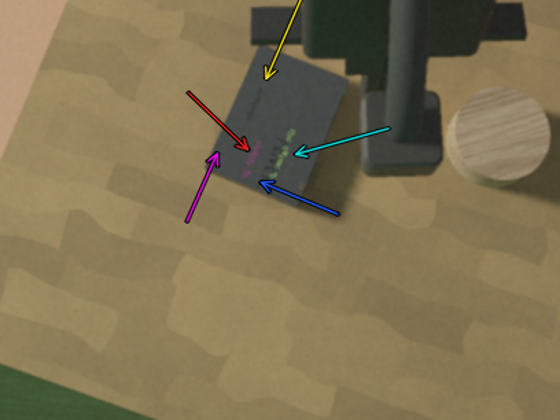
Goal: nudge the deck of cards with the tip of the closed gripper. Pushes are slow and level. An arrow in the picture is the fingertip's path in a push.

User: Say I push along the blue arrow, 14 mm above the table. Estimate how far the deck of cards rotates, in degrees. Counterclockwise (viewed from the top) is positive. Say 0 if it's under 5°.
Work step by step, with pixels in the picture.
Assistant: The push goes from (337, 214) to (261, 182).
In the picture, it goes mostly left.
The center of mass is at (278, 125).
The push's line passes below the center of mass.
Pushing left, below the center of mass, turns it clockwise.
Answer: -30
